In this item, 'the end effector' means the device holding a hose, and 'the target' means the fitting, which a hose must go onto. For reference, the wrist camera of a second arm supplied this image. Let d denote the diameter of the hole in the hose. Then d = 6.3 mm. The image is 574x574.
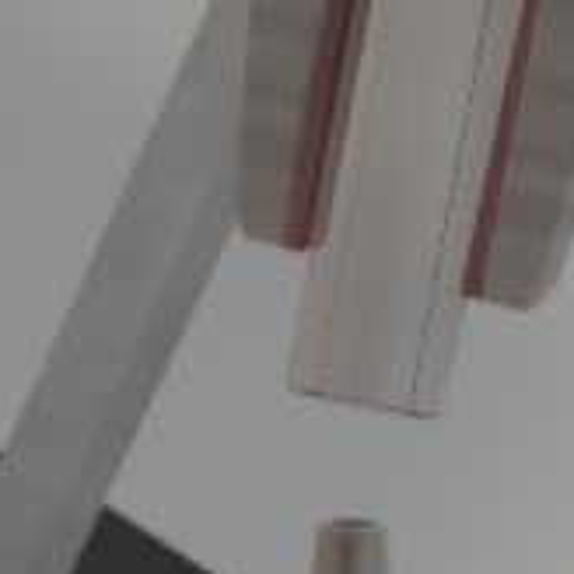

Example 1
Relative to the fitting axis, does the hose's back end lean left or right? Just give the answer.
right
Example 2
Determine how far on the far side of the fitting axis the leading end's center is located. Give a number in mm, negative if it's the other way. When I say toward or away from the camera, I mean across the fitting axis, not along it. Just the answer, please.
1.6
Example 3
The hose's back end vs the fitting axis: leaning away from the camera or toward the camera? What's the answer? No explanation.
away
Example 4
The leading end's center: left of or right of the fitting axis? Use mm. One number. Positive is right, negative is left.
0.6
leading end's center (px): (363,403)
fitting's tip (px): (352,523)
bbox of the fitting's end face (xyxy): [317, 517, 386, 530]
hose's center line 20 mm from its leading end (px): (422,93)
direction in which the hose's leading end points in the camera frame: [-0.19, 0.95, 0.23]
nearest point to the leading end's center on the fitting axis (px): (354,407)
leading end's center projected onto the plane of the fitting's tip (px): (361,519)
